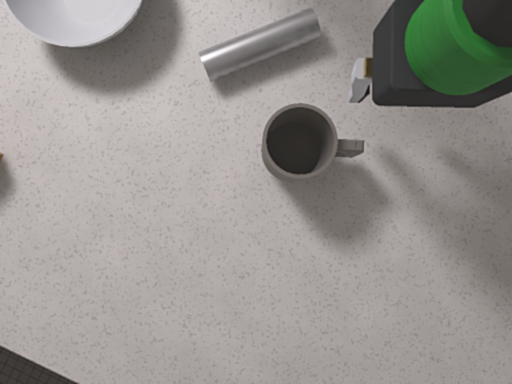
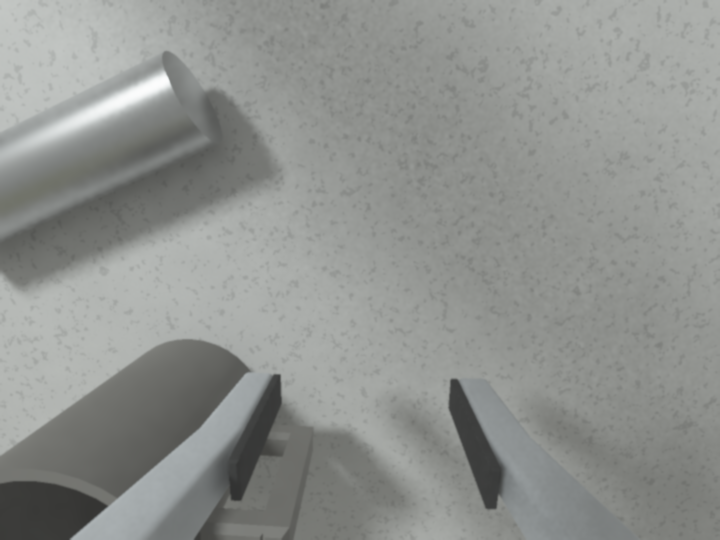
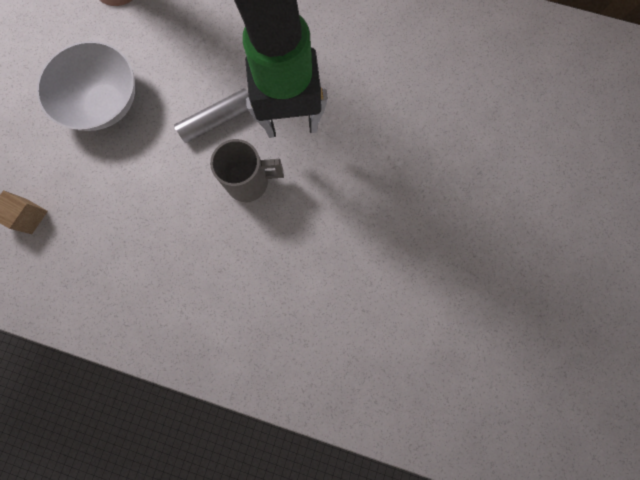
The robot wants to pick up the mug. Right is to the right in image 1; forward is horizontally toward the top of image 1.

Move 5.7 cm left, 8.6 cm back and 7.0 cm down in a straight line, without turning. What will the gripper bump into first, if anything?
The mug
